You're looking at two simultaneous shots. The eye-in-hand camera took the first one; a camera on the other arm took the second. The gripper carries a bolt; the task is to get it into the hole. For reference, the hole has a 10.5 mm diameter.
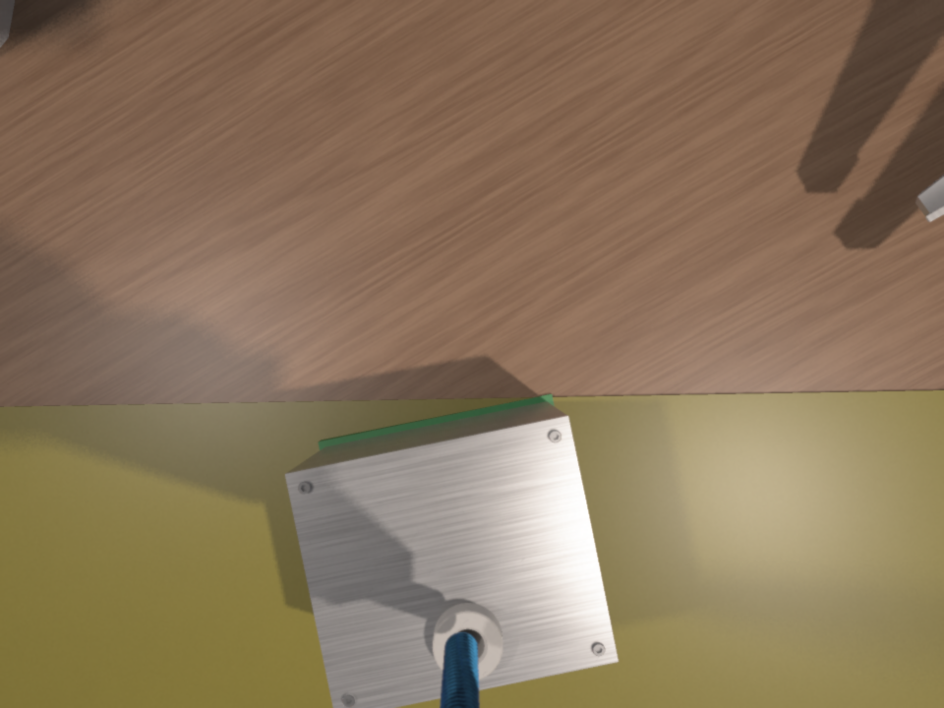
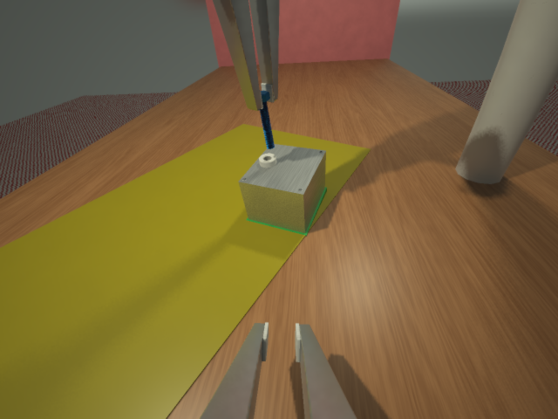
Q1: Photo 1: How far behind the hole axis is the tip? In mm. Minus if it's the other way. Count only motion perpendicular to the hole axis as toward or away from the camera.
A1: -6.1
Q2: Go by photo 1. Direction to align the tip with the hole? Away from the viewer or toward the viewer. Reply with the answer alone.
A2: Away
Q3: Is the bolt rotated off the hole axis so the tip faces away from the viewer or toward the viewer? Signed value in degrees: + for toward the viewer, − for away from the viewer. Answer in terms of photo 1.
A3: 3
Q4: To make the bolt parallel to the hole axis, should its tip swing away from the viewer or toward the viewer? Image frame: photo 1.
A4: Away
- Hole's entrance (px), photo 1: [467, 647]
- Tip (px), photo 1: [461, 647]
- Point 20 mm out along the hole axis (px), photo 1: [467, 676]
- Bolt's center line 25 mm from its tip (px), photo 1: [460, 693]
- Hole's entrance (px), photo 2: [267, 157]
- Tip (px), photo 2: [270, 147]
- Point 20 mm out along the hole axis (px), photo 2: [265, 143]
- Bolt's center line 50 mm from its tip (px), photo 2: [263, 105]
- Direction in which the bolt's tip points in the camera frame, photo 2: [0.12, 0.76, 0.64]
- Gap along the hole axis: 15.1 mm
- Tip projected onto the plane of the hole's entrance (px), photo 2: [272, 158]
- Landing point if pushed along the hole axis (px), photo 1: [461, 627]
